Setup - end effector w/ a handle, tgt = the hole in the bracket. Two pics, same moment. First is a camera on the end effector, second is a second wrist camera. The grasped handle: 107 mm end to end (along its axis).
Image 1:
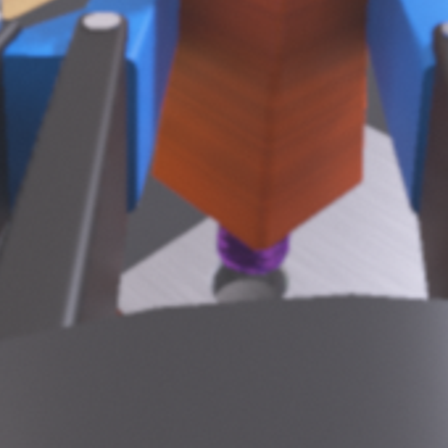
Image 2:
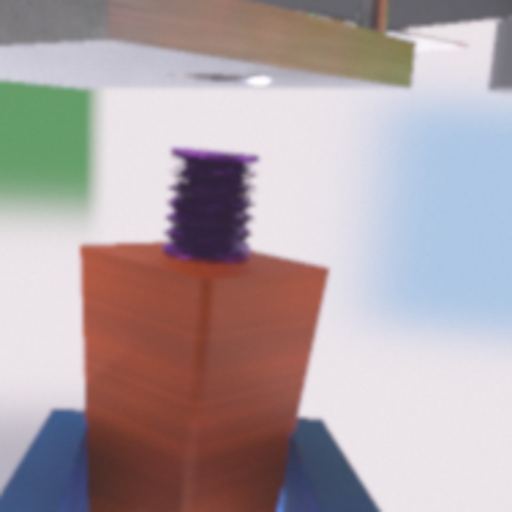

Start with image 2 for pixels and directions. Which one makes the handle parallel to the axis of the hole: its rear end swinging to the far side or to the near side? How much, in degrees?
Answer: Near side, 1 deg
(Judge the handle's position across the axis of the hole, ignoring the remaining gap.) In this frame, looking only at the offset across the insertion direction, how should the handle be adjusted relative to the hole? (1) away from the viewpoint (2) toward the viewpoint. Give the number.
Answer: 1
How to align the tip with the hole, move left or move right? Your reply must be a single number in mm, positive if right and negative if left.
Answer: 0.2
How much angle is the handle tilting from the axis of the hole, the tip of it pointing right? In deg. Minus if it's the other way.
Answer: 2
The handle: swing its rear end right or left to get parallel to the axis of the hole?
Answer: Right
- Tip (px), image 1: (252, 249)
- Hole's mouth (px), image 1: (249, 280)
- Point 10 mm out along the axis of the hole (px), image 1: (250, 242)
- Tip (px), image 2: (215, 150)
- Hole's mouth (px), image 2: (220, 78)
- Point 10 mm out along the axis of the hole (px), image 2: (217, 139)
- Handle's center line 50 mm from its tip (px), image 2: (190, 429)
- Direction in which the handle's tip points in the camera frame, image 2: [0.10, -0.96, -0.27]
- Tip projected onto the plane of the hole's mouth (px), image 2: (219, 76)
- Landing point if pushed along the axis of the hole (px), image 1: (250, 295)
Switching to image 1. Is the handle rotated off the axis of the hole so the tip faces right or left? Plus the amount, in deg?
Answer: Left, 2 deg
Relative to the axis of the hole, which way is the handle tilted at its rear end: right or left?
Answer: Right
